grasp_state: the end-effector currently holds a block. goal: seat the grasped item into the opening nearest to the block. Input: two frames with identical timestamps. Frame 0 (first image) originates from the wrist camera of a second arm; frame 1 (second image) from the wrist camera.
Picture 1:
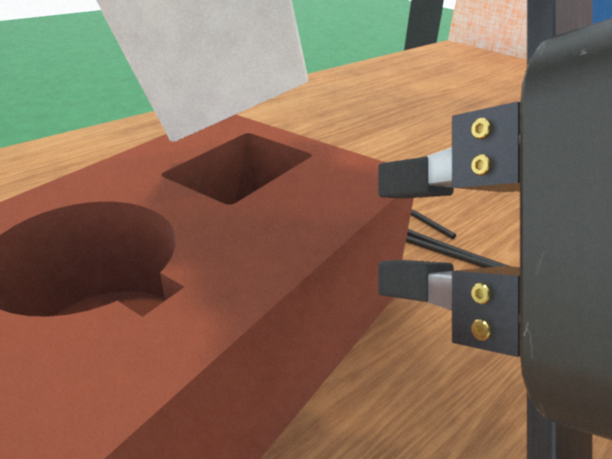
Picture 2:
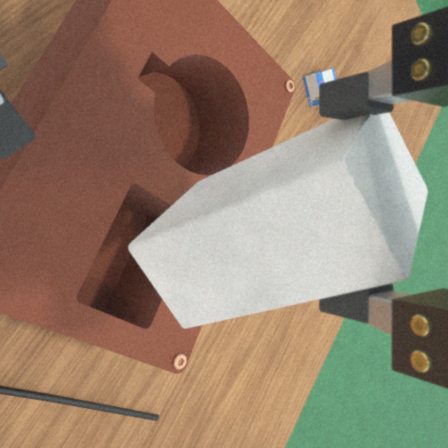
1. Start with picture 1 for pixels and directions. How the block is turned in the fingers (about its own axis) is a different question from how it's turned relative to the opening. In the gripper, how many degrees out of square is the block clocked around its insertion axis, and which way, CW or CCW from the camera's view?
29° CCW

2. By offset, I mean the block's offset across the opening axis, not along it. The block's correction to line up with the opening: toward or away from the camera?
Away

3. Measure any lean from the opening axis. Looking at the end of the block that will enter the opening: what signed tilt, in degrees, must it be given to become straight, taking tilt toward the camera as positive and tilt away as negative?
15°

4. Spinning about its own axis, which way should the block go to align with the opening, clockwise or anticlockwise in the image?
It should go anticlockwise.

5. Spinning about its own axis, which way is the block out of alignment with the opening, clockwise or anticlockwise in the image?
It's out clockwise.

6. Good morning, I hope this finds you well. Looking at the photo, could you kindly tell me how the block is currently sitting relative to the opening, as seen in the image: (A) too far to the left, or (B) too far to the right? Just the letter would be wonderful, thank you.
A

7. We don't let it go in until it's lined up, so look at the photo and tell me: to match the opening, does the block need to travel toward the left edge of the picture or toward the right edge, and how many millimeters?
Toward the right edge, 4 mm

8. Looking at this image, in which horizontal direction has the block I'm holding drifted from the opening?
To the left.

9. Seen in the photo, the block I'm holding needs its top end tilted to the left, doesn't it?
No
